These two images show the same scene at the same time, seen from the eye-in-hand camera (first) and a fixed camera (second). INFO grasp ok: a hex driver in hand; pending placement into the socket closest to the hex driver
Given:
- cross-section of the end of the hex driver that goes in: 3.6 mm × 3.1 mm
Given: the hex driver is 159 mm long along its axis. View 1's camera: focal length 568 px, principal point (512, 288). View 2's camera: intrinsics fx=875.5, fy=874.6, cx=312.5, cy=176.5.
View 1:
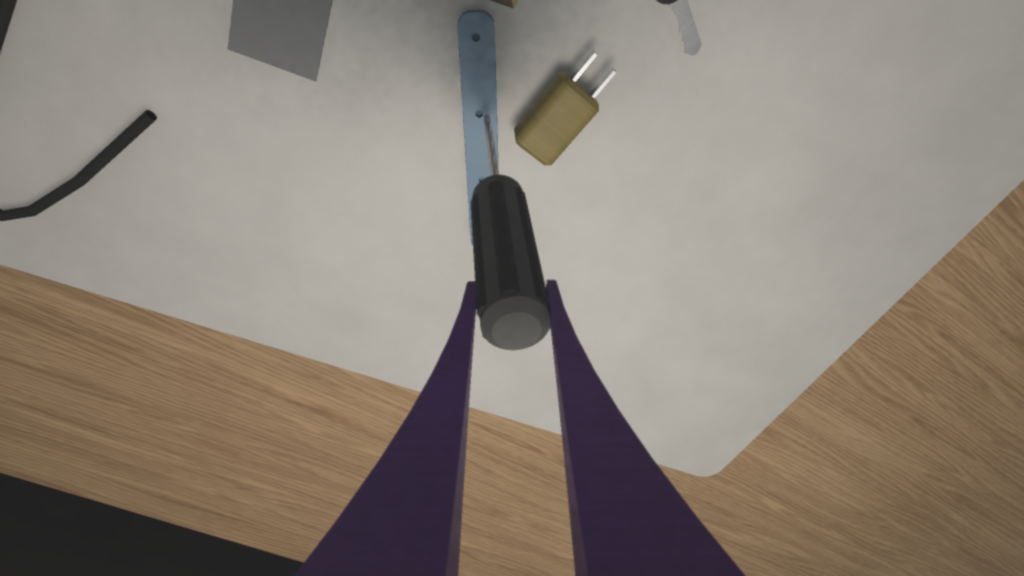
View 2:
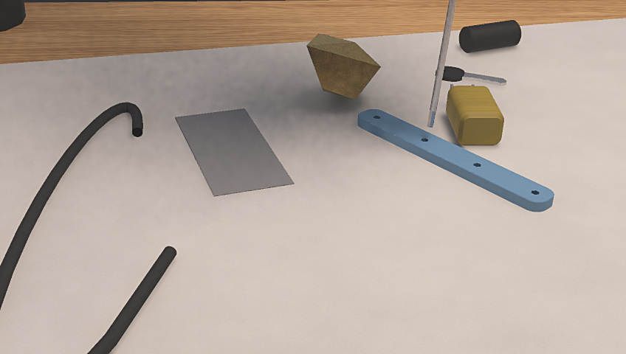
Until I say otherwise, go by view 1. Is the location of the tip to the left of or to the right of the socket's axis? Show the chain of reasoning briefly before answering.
Tip at (486, 117), socket at (479, 113)
Gap along the axis ≈ 7.0 mm
Pushed straight in, it lands at (486, 113)
Its miss has a component of 7.4 px right
Scale that way ≈ 1.99 px/mm
Offset = 7.4 / 1.99 = 3.7 mm
Answer: Right
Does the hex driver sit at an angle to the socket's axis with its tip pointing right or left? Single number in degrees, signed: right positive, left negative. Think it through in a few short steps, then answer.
Tip at (486, 117)
50 mm back along its center line: (492, 161)
If it were straight, that would be at (488, 155)
The difference has a component of 4.7 px right
At about 2.37 px/mm, that's 4.7 / 2.37 = 2.0 mm
Its rear end leans asin(2.0 / 50) = 2° that way, so its tip points left
Answer: -2
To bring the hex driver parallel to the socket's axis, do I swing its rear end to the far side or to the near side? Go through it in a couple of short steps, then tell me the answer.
Tip at (486, 117)
50 mm back along its center line: (492, 161)
If it were straight, that would be at (488, 155)
The difference has a component of 5.9 px to the far side
At about 2.26 px/mm, that's 5.9 / 2.26 = 2.6 mm
Its rear end leans asin(2.6 / 50) = 3° that way, so its tip points to the near side
Answer: Near side
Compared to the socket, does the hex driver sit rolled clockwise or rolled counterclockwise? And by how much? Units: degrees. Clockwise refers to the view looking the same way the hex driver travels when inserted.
Hard to tell from this view: somewhere between 8° clockwise and 25° counterclockwise. A closer look or another angle would help.
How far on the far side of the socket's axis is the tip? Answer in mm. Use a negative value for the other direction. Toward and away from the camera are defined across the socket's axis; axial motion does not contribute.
-0.3
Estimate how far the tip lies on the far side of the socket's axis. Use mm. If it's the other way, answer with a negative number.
-0.3
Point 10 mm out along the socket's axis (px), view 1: (479, 120)
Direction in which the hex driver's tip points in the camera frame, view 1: [-0.09, -0.61, 0.79]
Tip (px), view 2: (430, 126)
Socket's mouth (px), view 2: (424, 140)
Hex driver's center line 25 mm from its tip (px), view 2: (437, 84)
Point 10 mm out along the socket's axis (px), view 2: (426, 123)
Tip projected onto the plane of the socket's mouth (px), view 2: (428, 137)
